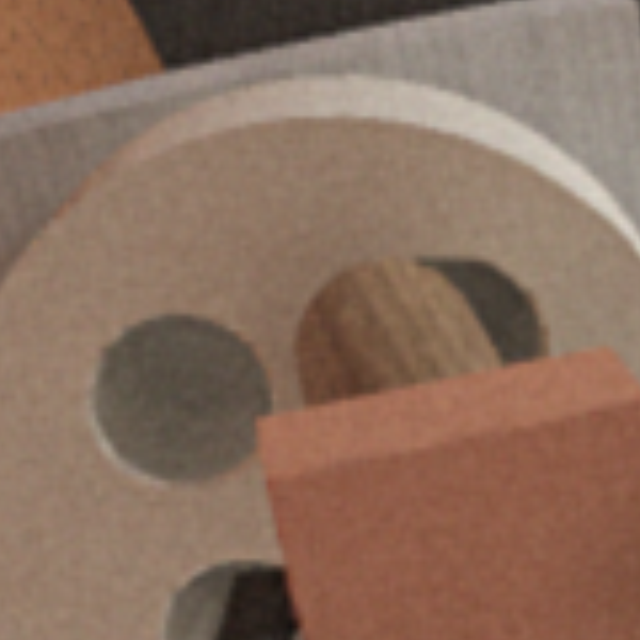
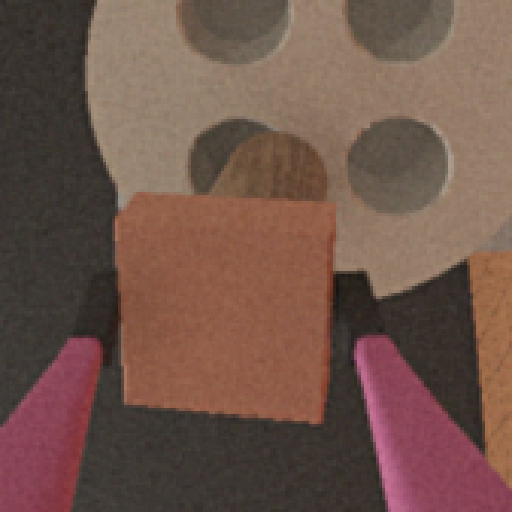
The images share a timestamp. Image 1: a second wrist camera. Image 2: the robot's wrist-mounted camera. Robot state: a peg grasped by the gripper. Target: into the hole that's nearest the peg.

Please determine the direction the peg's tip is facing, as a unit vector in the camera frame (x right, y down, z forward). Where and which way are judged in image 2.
[0.19, -0.40, 0.90]
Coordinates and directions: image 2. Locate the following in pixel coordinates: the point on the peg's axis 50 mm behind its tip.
x=251, y=248
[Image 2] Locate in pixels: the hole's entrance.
x=240, y=170
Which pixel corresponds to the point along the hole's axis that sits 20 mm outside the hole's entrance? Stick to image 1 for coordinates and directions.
x=456, y=390
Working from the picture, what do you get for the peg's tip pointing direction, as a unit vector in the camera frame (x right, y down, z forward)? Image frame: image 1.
[-0.16, -0.43, 0.89]
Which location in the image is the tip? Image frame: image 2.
x=276, y=181
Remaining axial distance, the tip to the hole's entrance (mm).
Unclear at this size: about 0 to 6 mm. A closer look would help.
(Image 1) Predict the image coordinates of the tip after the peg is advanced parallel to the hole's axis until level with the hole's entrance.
x=385, y=343
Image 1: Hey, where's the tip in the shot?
x=385, y=347
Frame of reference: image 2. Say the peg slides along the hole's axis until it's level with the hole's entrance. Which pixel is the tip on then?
x=276, y=179
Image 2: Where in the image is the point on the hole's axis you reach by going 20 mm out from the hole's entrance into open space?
x=238, y=194
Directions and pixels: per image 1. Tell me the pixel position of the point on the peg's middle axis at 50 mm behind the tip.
x=432, y=466
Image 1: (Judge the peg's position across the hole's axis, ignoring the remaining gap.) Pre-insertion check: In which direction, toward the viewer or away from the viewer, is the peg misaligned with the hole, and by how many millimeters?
Toward the viewer, 1 mm
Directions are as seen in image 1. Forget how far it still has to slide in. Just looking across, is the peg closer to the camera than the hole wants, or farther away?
closer
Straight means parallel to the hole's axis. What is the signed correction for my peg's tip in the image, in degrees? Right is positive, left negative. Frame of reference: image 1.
7°
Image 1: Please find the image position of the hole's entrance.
x=451, y=348
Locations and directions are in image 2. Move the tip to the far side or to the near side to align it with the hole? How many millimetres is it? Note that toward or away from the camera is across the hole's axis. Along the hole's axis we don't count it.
near side, 2 mm
